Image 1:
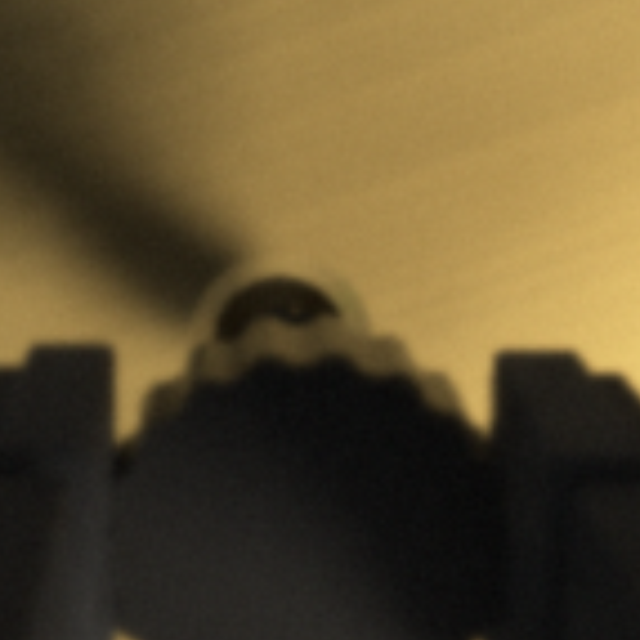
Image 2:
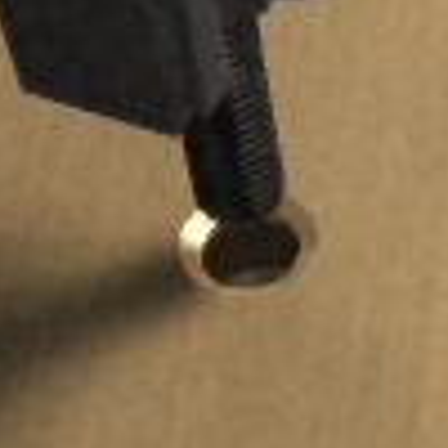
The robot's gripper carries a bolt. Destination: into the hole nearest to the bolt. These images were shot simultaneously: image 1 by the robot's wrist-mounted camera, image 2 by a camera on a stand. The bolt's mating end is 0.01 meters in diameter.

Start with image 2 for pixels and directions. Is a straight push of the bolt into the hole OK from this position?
Yes. It's lined up and straight, so guide it straight in.
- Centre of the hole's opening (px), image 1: (280, 346)
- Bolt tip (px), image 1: (287, 368)
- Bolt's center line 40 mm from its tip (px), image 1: (305, 526)
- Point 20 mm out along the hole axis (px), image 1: (287, 408)
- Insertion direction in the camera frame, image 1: [0.01, -0.26, 0.97]
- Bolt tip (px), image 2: (240, 193)
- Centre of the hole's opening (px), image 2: (248, 242)
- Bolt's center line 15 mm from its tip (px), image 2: (221, 96)
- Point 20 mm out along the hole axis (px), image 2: (223, 117)
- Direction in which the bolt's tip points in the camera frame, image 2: [0.07, 0.67, 0.74]
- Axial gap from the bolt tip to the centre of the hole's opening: 7.8 mm
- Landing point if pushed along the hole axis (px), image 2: (250, 239)
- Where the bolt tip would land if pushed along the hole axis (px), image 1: (284, 346)
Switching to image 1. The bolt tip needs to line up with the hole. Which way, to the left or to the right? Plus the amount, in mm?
Left, 0.4 mm
